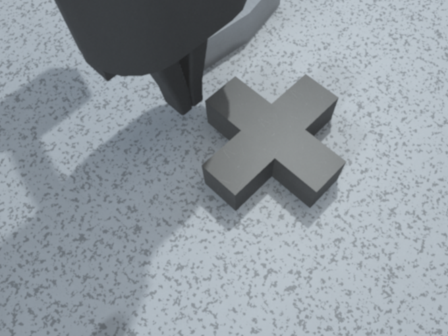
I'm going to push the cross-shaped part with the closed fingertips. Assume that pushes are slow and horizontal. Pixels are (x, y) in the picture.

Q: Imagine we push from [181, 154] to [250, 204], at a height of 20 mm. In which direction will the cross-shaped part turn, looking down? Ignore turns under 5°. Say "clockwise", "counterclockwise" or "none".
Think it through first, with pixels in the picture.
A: In the picture, it goes mostly right.
The center of mass is at [271, 140]. Projected to the push's height, it's at [272, 134].
The push's line passes below the center of mass.
Pushing right, below the center of mass, turns it counterclockwise.
Answer: counterclockwise
